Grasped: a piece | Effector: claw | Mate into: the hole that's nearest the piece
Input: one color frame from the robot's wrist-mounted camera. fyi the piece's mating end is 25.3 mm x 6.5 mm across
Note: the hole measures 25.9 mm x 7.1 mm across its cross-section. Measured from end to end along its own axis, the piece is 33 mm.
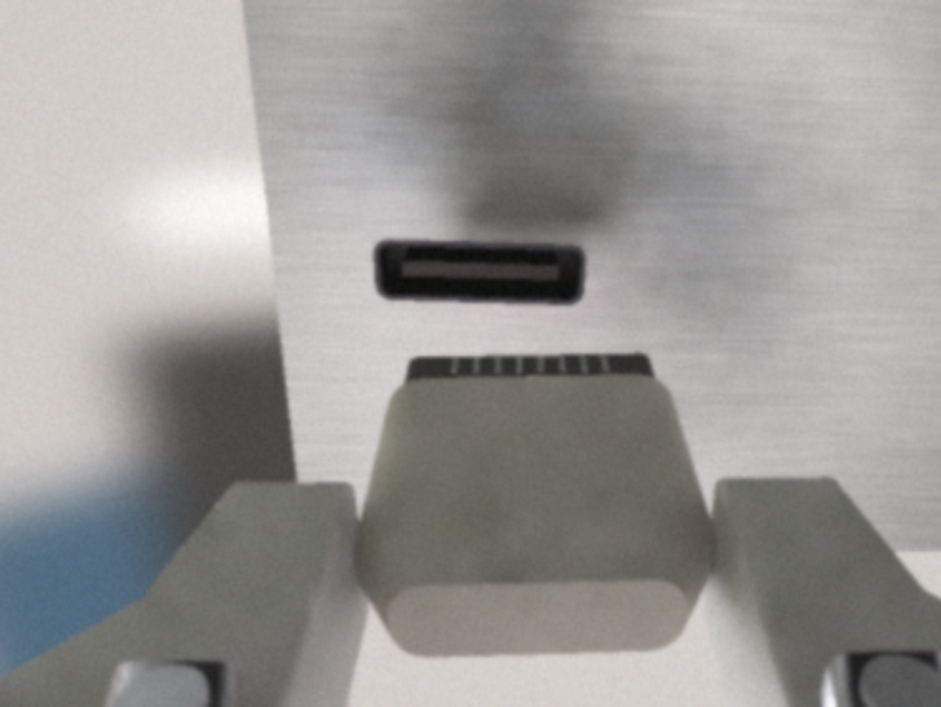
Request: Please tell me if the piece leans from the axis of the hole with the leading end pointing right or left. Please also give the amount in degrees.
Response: left, 1.3 degrees
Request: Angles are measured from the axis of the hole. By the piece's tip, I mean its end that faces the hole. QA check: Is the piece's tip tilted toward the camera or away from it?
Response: The tip is tilted 1.7° toward the camera.
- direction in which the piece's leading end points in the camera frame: [-0.04, -0.48, 0.88]
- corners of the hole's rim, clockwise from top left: (378, 244), (581, 250), (578, 300), (381, 294)
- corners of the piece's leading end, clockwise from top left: (407, 355), (651, 351), (647, 403), (411, 407)
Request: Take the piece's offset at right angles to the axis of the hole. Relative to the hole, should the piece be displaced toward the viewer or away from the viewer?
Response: Toward the viewer
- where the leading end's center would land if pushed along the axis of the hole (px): (530, 289)
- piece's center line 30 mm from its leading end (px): (537, 590)
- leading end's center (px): (530, 380)
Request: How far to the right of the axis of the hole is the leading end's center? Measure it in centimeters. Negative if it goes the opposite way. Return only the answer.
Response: +0.67
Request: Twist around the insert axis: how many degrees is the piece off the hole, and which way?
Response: 2.1°, counterclockwise
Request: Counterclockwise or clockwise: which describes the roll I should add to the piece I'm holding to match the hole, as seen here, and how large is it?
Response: Clockwise, 2.1°.
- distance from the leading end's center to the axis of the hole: 0.69 cm
